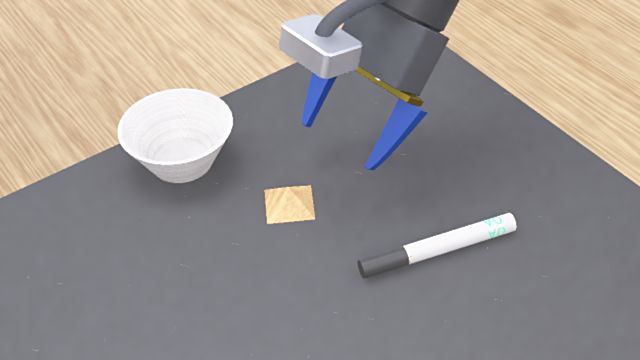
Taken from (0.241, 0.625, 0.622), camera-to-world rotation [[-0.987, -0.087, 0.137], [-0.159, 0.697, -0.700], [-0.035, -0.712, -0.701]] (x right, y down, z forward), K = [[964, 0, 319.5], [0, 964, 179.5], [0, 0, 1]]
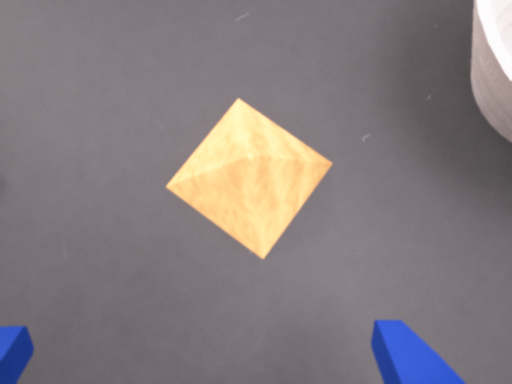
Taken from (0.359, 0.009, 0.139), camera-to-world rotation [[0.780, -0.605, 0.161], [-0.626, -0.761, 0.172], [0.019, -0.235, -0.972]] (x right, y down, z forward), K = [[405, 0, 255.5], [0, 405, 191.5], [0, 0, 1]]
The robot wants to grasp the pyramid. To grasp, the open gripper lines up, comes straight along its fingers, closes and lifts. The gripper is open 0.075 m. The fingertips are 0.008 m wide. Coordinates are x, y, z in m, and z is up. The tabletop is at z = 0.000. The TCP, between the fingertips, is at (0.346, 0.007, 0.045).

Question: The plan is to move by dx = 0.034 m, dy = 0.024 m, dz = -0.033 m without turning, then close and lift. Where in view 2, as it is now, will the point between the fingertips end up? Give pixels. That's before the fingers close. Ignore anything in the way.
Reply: (255, 193)

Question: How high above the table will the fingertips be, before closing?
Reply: 0.012 m

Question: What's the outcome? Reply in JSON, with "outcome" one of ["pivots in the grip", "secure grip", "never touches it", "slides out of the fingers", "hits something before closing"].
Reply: {"outcome": "slides out of the fingers"}
